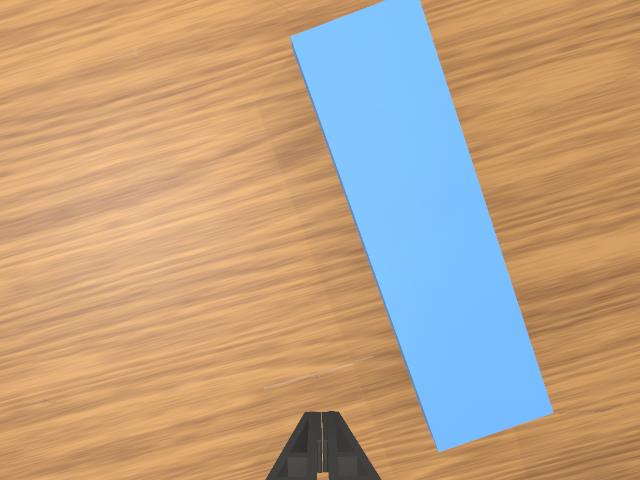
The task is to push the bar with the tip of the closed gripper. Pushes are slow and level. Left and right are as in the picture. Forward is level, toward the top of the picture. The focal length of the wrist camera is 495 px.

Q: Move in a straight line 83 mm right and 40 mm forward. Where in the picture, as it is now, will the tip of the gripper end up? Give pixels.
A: (566, 313)

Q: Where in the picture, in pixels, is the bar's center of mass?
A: (422, 230)

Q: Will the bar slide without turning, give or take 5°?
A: No
